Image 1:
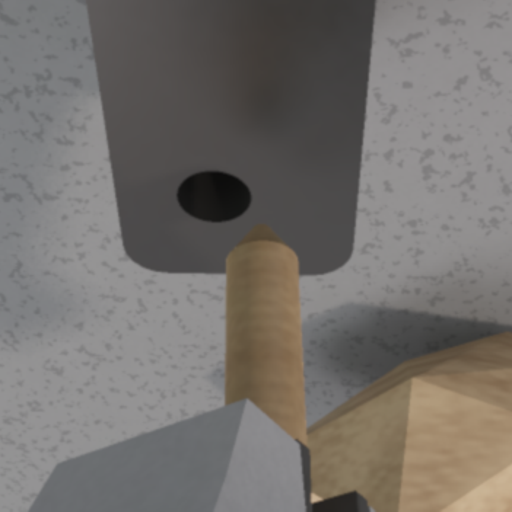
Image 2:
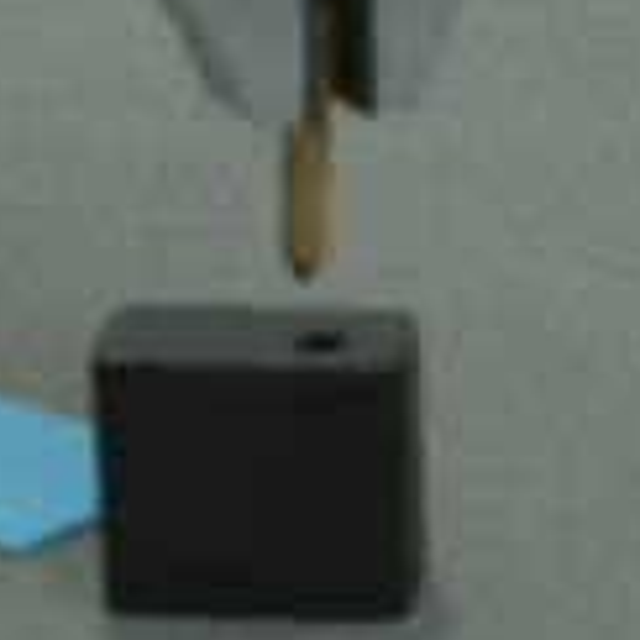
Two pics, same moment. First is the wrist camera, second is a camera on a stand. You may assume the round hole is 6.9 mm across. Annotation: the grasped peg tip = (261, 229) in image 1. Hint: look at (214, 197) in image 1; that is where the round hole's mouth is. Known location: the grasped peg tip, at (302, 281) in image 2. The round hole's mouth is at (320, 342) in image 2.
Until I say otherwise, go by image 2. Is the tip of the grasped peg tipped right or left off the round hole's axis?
left
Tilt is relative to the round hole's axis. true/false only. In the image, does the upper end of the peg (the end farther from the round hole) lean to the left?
false
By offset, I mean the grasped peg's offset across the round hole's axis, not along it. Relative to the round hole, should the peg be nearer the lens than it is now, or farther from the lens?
Nearer
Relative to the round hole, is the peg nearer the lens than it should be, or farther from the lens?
Farther
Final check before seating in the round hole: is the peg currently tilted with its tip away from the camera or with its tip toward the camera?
It is tilted with its tip 2° toward the camera.
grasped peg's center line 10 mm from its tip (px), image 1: (263, 328)
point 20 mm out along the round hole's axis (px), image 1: (199, 382)
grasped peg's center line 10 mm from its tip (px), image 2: (304, 204)
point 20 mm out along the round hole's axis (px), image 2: (314, 188)
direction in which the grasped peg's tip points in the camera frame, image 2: [-0.06, 0.91, 0.40]
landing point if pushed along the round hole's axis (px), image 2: (304, 329)
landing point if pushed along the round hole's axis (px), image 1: (262, 176)
